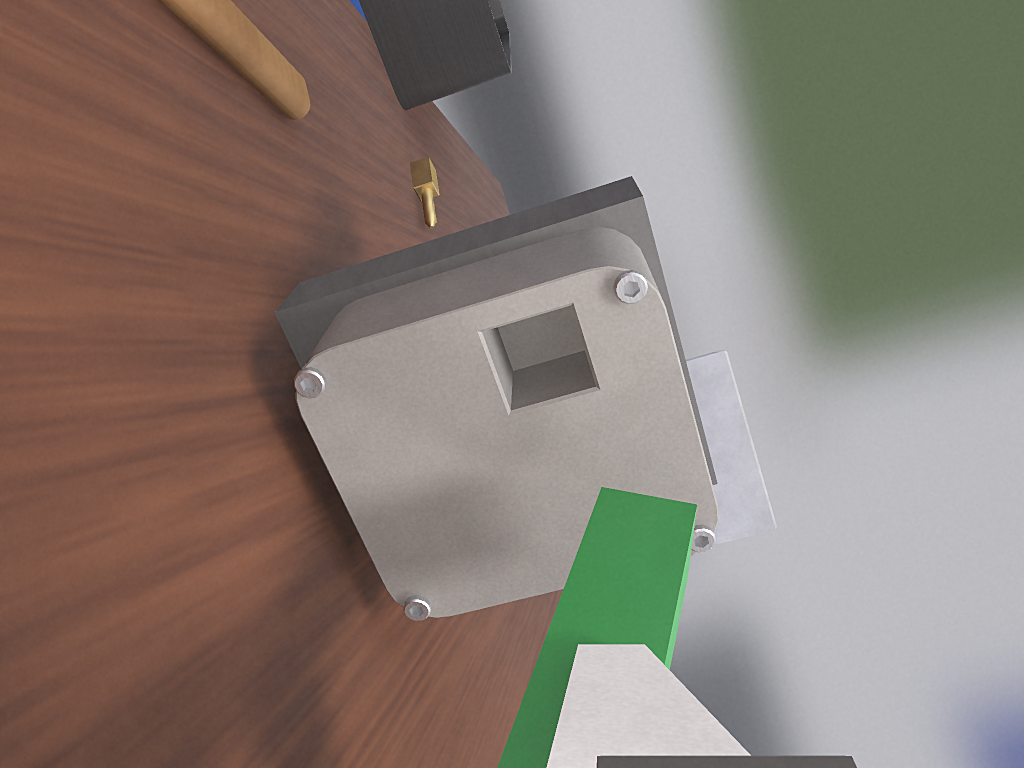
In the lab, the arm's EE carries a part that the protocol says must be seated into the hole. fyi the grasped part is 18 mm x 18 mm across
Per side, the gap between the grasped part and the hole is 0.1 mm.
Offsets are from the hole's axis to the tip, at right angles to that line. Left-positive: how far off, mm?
-16 mm
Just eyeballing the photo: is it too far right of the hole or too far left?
It's too far right.
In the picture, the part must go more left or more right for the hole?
More left
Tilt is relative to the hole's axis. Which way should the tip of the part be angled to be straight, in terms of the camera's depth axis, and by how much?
Away from the camera, 3°
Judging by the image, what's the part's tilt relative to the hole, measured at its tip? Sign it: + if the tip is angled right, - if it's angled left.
17°
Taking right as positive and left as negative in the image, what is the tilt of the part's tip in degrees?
17°
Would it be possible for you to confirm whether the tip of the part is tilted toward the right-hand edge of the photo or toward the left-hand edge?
It is tilted toward the right-hand edge.
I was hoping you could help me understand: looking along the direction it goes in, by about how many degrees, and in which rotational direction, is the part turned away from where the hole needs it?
18° clockwise
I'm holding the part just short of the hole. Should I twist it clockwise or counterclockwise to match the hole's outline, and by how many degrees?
Counterclockwise, 18 degrees.
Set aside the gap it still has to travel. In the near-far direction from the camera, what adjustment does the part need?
Move it nearer the camera.
